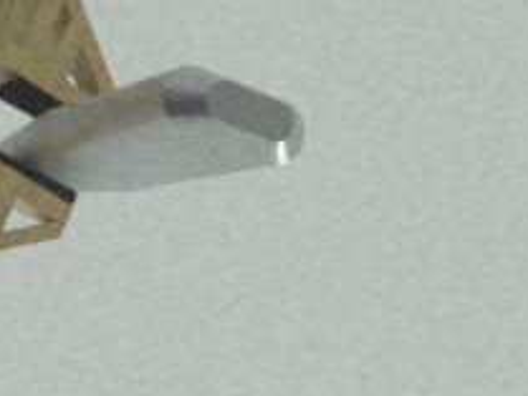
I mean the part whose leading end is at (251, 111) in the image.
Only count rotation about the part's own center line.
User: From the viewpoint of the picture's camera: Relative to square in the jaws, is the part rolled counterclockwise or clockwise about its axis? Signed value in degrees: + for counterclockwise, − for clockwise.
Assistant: 8
